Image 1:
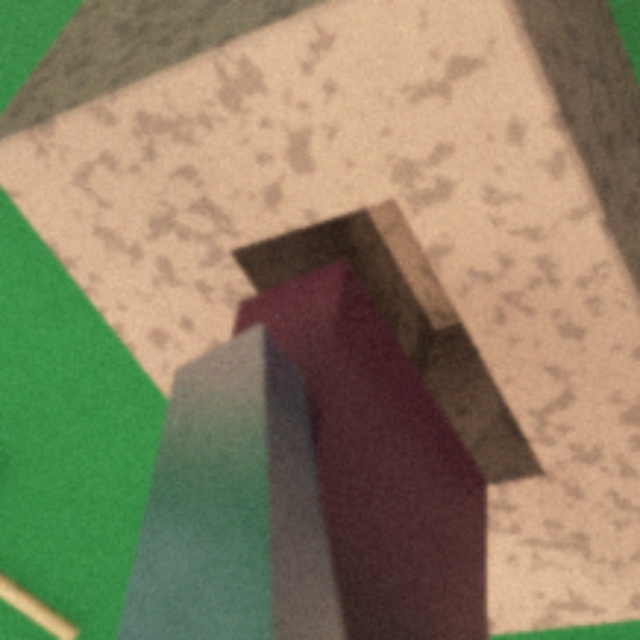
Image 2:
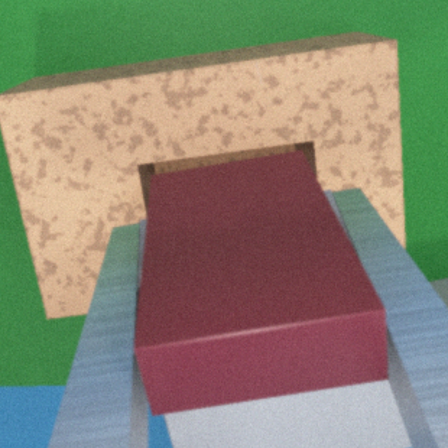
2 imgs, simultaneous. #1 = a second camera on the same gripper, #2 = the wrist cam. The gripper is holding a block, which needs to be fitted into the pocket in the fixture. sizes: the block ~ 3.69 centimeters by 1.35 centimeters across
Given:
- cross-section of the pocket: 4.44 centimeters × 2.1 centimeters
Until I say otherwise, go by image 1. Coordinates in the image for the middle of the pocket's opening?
(395, 368)

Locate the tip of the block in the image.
(370, 394)

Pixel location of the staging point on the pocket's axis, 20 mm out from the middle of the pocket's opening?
(364, 495)

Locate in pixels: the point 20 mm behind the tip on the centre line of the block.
(356, 519)

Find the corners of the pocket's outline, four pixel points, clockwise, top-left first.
(228, 250), (394, 198), (546, 475), (396, 501)

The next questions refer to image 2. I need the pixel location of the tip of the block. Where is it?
(230, 187)

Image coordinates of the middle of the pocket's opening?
(230, 192)

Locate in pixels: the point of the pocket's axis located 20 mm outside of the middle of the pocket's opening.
(235, 221)

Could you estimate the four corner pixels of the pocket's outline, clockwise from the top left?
(137, 164), (313, 140), (320, 219), (151, 241)

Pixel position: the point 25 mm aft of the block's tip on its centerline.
(240, 238)

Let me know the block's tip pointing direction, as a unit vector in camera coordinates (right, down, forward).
[-0.04, -0.41, 0.91]

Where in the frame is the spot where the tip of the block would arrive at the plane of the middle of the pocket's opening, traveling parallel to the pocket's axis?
(229, 182)

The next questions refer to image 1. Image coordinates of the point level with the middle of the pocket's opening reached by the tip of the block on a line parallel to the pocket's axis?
(375, 373)

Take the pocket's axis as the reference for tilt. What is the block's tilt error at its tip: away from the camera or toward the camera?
The tip is off by 5° away from the camera.

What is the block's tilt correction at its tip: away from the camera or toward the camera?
The tip needs 5° toward the camera.

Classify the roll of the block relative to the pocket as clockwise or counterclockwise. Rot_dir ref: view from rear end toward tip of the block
Counterclockwise

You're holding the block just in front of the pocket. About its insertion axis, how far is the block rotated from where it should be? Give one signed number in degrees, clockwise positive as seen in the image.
-2°

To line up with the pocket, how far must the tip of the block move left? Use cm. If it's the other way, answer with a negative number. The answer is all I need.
-0.22

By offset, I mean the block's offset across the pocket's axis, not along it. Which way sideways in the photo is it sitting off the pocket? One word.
left

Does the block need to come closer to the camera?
Yes.

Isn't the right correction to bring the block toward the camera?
Yes

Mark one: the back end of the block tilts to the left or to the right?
right

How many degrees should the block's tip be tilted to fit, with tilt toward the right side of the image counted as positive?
6°
